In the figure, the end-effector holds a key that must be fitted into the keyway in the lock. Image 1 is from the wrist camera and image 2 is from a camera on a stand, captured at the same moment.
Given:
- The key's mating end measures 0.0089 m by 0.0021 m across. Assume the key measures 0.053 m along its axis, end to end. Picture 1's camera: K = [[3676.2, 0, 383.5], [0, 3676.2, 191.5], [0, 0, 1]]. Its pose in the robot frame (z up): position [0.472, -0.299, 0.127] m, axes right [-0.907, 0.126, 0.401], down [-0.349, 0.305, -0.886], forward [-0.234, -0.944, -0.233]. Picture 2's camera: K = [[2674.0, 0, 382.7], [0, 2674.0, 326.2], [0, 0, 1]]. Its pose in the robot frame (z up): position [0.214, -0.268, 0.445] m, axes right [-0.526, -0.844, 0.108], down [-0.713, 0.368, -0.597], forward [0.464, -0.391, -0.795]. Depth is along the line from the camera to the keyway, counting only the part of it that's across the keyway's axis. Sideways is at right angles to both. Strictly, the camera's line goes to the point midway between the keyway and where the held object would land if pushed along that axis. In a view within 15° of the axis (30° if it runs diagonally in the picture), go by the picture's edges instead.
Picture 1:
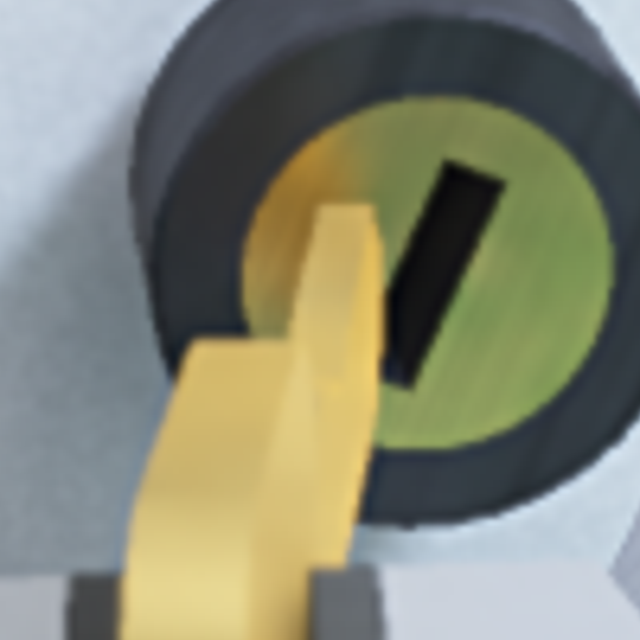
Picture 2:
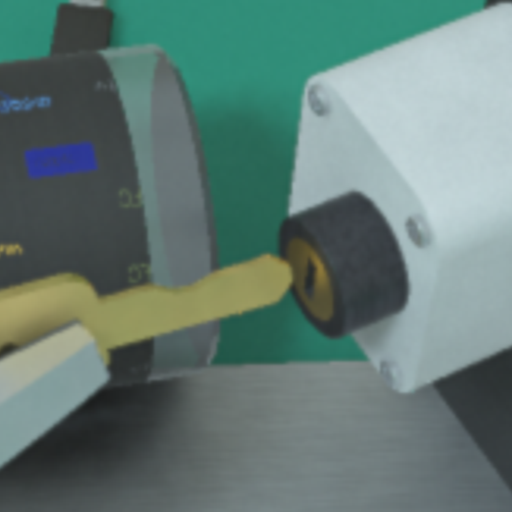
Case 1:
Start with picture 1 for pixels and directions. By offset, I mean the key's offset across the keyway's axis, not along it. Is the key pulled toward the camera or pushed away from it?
pulled

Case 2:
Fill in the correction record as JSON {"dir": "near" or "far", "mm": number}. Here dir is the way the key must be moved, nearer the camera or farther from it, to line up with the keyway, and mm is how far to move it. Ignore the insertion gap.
{"dir": "far", "mm": 1.9}

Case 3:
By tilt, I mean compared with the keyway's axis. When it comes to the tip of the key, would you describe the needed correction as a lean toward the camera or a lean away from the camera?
Toward

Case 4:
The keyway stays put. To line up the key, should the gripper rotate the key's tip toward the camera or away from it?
Rotate the tip 5.0° toward the camera.

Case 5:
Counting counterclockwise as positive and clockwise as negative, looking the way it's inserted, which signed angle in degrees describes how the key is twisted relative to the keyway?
24.8°

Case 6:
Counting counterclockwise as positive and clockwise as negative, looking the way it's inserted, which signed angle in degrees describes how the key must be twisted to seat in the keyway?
-24.8°

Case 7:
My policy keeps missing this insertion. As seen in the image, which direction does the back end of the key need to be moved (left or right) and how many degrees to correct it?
Right, 10.2 degrees

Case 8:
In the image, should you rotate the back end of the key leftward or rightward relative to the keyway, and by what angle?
Rightward, 10.2°
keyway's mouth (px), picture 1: [428, 275]
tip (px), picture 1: [354, 276]
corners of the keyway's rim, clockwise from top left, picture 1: [444, 156], [508, 181], [411, 392], [347, 369]
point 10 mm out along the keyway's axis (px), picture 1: [464, 362]
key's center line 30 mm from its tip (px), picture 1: [279, 570]
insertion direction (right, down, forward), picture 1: [-0.13, -0.31, 0.94]
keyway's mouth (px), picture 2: [310, 278]
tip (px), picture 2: [289, 271]
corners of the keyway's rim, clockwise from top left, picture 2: [308, 255], [317, 267], [312, 302], [303, 290]
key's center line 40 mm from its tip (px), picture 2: [61, 334]
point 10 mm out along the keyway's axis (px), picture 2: [259, 300]
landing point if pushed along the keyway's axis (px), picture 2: [300, 267]
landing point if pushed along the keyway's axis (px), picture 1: [347, 258]
